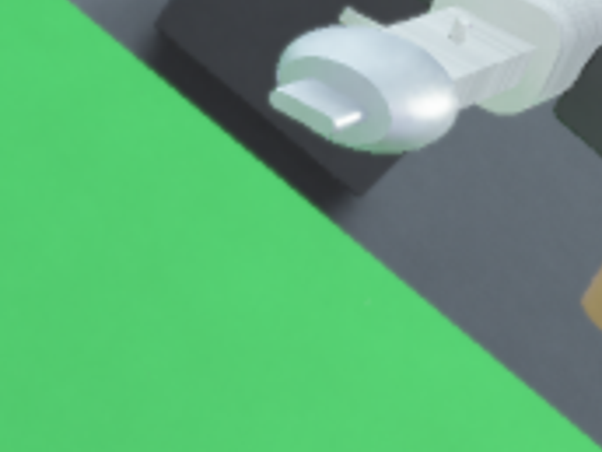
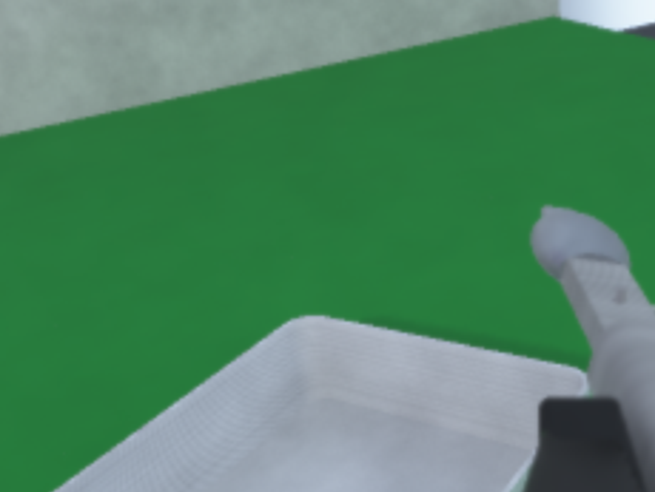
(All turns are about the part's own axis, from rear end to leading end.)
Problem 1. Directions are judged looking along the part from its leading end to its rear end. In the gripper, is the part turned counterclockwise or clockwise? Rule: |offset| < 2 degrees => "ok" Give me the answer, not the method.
Counterclockwise
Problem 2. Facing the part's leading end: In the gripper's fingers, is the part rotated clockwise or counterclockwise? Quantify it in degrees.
12 degrees counterclockwise
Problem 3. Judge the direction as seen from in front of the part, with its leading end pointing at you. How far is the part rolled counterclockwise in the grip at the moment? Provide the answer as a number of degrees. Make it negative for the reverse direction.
12
